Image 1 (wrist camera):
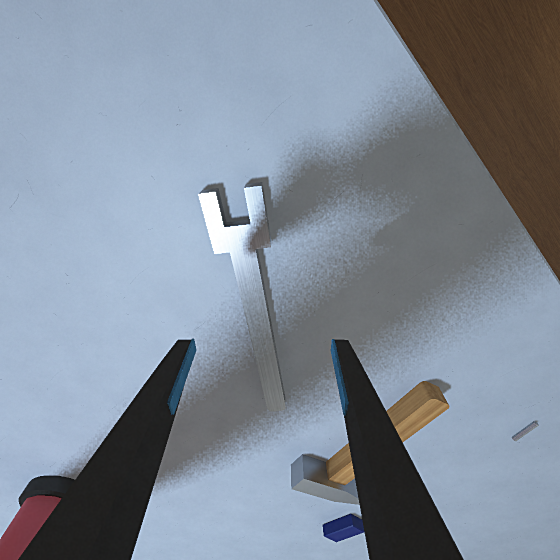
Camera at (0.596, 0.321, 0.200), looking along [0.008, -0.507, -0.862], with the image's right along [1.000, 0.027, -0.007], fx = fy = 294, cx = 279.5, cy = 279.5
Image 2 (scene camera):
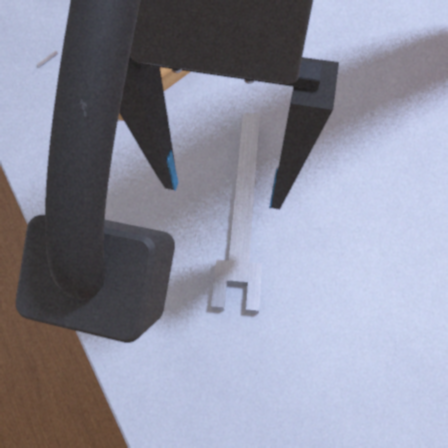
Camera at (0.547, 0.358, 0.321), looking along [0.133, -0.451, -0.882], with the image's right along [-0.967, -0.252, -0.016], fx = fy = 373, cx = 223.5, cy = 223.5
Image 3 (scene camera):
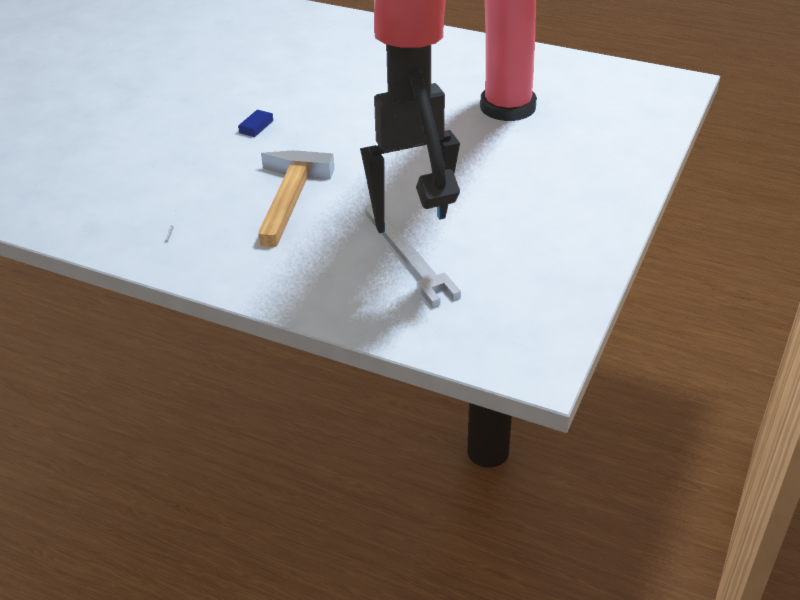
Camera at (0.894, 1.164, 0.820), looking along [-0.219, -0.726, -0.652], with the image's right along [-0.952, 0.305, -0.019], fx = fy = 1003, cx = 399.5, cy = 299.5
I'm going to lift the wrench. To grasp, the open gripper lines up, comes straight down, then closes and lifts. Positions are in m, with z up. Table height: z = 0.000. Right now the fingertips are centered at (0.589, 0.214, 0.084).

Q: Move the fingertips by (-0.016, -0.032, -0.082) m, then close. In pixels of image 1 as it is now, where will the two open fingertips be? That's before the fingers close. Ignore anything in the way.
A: (205, 303) and (292, 303)

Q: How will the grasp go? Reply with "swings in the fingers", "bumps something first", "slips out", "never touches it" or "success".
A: success

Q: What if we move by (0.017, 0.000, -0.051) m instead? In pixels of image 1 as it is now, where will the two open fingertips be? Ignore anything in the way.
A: (239, 292) and (344, 292)

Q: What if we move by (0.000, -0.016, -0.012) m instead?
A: (203, 351) and (324, 351)
